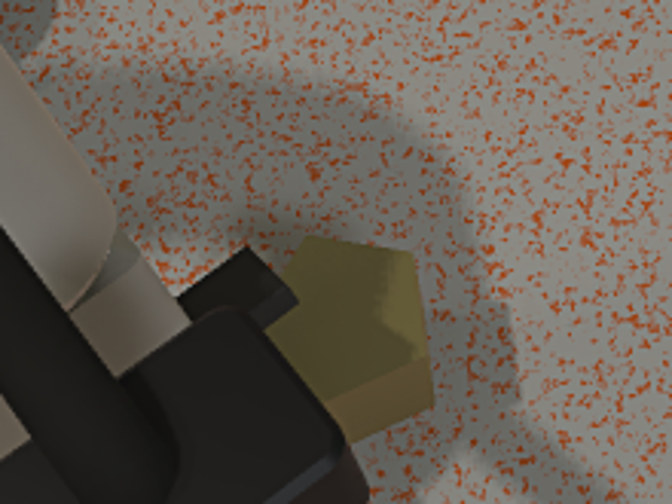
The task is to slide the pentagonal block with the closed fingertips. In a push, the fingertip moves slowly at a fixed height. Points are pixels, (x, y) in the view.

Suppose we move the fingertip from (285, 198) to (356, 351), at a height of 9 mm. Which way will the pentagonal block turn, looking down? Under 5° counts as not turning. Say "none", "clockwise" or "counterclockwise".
none

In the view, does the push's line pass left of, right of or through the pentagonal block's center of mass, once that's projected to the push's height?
Through it

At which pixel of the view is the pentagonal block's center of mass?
(352, 341)
